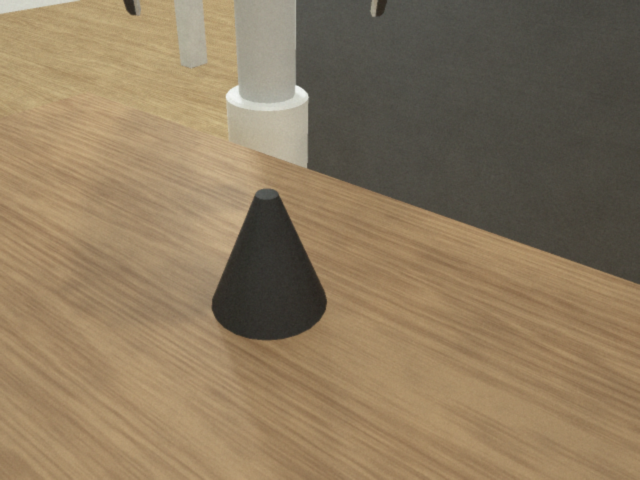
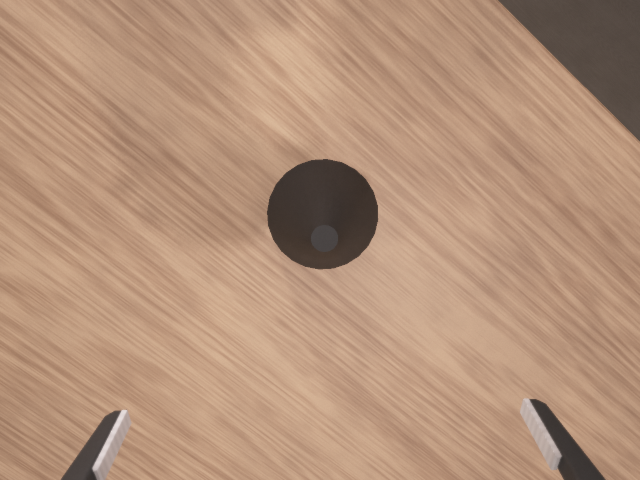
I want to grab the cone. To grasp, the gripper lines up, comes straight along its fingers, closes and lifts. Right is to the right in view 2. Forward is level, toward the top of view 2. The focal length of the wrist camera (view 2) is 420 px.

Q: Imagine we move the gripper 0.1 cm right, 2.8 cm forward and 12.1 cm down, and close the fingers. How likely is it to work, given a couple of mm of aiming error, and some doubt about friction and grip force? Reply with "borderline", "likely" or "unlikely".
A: borderline
